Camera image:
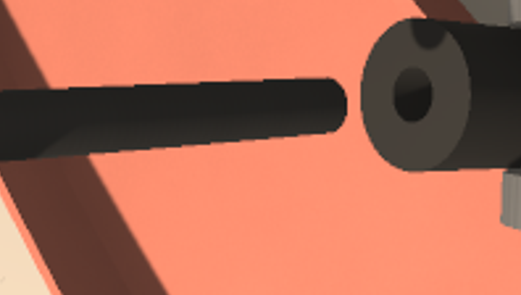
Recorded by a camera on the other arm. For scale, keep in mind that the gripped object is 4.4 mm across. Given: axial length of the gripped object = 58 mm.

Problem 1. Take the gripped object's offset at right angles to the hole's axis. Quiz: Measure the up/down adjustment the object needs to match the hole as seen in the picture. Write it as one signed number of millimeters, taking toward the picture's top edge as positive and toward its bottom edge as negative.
+1.1 mm

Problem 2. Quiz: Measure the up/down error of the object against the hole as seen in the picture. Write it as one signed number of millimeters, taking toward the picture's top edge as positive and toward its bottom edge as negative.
-1.1 mm

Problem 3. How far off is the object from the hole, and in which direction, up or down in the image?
1.1 mm down

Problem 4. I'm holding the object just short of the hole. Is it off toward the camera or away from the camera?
It's off toward the camera.

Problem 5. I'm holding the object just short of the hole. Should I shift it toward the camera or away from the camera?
I should shift it away from the camera.

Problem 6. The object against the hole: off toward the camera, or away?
toward the camera

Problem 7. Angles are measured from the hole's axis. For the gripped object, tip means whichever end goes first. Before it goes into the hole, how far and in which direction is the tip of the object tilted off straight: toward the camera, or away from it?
4° away from the camera

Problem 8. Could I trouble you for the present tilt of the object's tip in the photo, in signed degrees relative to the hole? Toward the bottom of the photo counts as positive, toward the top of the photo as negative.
-4°

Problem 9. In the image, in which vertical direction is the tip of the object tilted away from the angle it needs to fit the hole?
Up

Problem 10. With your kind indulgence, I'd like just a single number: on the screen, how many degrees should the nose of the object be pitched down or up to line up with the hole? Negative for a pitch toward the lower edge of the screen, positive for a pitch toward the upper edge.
-4°
